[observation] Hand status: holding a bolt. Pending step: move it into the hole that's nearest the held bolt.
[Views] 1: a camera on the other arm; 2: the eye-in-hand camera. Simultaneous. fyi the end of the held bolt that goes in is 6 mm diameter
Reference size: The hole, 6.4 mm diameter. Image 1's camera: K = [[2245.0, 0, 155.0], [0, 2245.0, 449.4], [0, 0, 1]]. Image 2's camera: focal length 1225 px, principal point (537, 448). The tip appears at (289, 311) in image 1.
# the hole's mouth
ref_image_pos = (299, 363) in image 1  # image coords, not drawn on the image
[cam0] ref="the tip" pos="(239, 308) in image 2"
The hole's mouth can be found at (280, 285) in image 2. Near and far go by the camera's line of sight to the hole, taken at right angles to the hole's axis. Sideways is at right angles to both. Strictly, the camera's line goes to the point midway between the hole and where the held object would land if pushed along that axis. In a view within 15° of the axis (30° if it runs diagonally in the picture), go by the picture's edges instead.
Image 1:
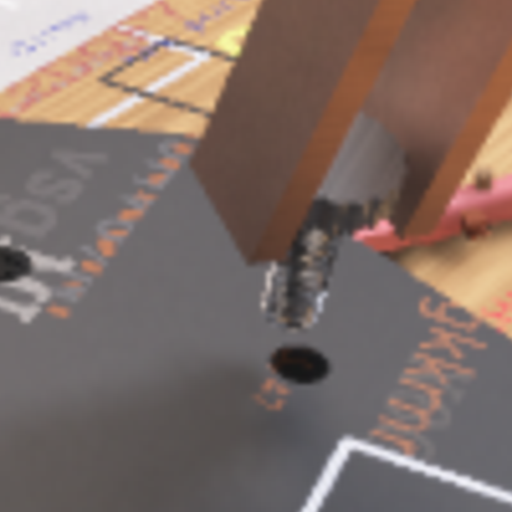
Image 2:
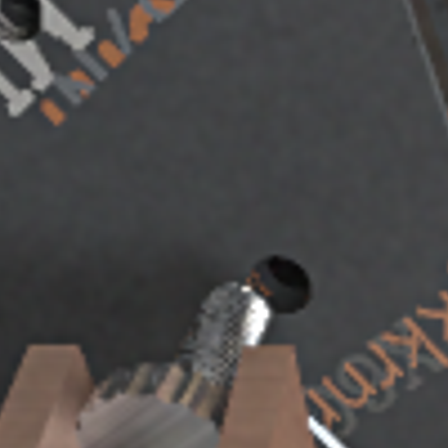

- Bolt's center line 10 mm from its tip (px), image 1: (309, 241)
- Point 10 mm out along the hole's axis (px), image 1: (314, 288)
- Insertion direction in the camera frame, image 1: [-0.10, 0.74, 0.66]
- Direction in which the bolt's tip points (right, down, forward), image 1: [-0.16, 0.65, 0.74]
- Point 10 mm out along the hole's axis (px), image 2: (250, 333)
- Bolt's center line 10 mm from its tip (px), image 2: (205, 373)
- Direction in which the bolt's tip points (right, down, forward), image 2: [0.12, -0.66, 0.74]
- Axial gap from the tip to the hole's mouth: 6.9 mm
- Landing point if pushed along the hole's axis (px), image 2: (260, 276)
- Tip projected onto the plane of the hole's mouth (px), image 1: (279, 363)
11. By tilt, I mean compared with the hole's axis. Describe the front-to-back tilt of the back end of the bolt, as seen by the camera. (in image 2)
Leaning away from the camera
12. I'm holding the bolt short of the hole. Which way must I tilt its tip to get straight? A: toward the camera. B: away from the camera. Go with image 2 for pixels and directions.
B
